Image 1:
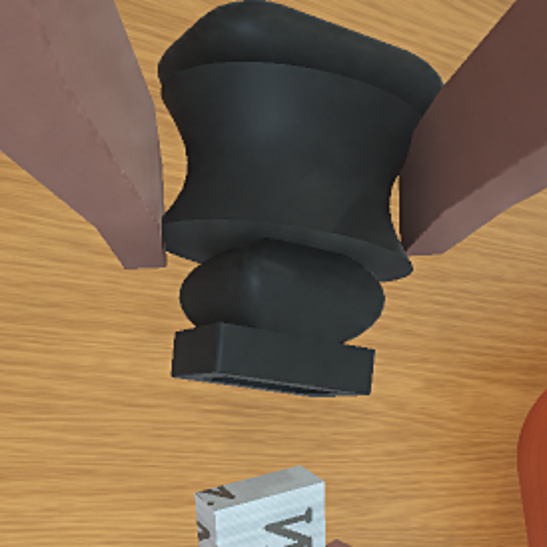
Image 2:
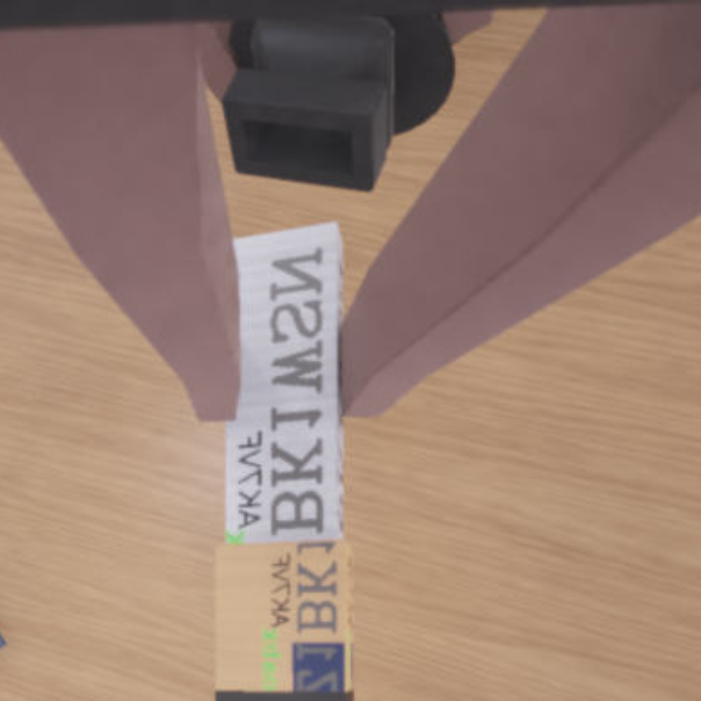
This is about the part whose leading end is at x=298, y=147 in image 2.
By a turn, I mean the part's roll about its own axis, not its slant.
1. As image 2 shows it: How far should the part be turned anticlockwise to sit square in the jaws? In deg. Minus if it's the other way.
27

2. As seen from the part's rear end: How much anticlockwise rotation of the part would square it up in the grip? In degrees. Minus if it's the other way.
-27

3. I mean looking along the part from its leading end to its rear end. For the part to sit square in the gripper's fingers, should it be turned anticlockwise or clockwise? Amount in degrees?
Anticlockwise, 27°

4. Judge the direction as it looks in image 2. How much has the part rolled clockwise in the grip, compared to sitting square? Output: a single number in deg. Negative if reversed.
27
